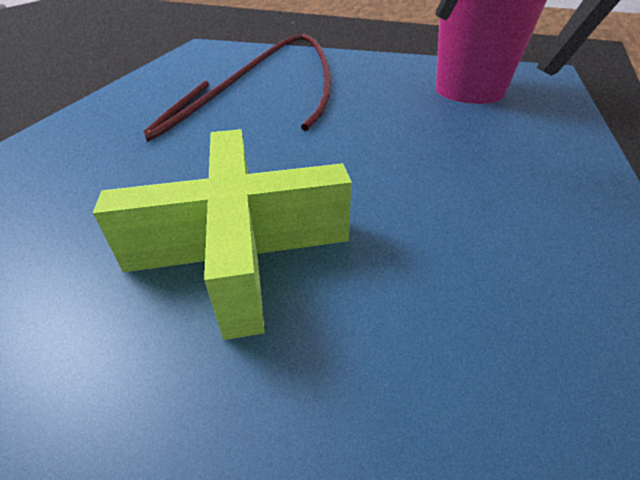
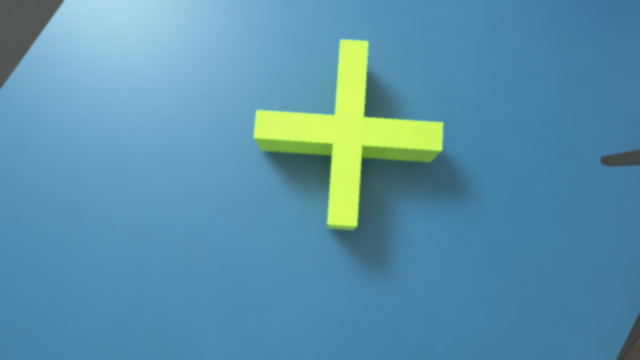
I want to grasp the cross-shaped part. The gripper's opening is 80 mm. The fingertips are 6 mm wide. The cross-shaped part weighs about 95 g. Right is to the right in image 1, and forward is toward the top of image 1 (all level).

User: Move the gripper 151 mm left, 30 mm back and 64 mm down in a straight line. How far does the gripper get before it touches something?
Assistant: About 119 mm
